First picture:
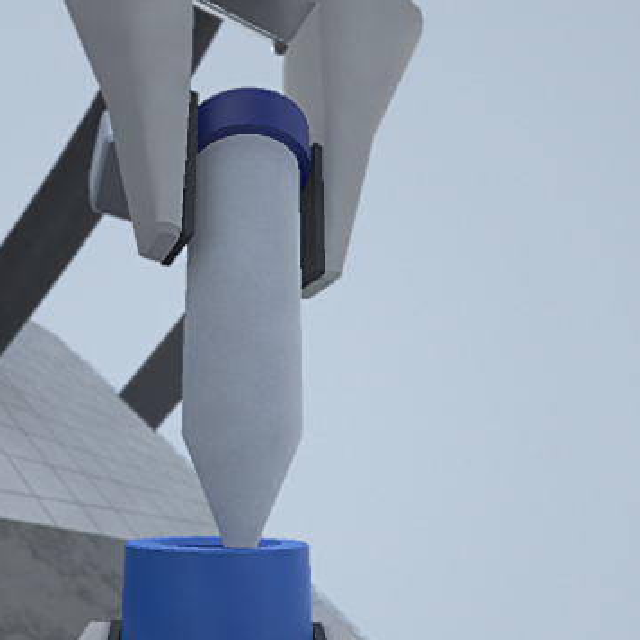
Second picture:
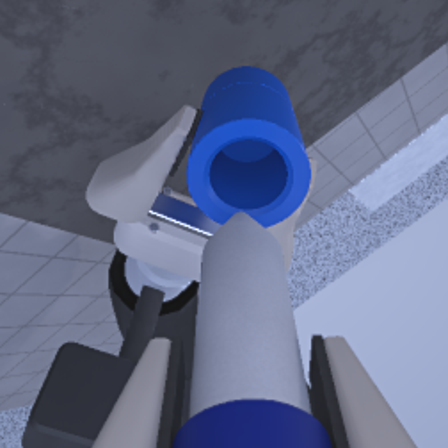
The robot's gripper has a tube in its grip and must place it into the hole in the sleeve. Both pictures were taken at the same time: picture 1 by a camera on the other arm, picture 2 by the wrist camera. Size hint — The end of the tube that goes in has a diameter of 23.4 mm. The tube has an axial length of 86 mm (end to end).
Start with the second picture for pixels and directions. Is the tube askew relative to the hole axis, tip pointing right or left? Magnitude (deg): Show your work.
Tip at (240, 219)
50 mm back along its center line: (246, 334)
If it were straight, that would be at (240, 336)
The difference has a component of 5.5 px right
At about 4.32 px/mm, that's 5.5 / 4.32 = 1.3 mm
Its back end leans asin(1.3 / 50) = 1° that way, so its tip points left
Answer: 1 degree left
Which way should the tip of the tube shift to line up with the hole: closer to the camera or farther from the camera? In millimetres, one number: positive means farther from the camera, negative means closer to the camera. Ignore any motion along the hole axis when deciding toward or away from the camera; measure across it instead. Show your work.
The second picture: tip at (240, 219), hole at (248, 178)
The first picture: tip at (240, 546), hole at (216, 541)
Let g be the gap along the axis, d the offset away from the second picture's camera, and s the offset to the right in the second picture
s ≈ -2.7 mm
In the second picture it looks 13.4 mm out along the axis: 0.46 g + 0.89 d + 0.02 s = 13.4
In the first picture it looks -0.9 mm out along the axis: 1.0 g - 0.07 d + 0.03 s = -0.9
Solving: g = 0.2 mm, d = 15.0 mm
Answer: -15.0
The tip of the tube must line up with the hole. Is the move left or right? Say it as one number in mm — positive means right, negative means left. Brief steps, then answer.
Tip at (240, 219), hole at (248, 178)
Gap along the axis ≈ 0.2 mm
Pushed straight in, it lands at (240, 219)
Its miss has a component of 8.4 px left
Scale that way ≈ 3.09 px/mm
Offset = 8.4 / 3.09 = 2.7 mm
Answer: 2.7
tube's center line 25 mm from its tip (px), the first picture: (241, 415)
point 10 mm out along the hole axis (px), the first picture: (216, 495)
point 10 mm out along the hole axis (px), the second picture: (248, 193)
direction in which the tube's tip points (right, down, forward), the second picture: [0.00, -0.42, 0.91]
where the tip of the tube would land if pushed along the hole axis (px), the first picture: (240, 548)
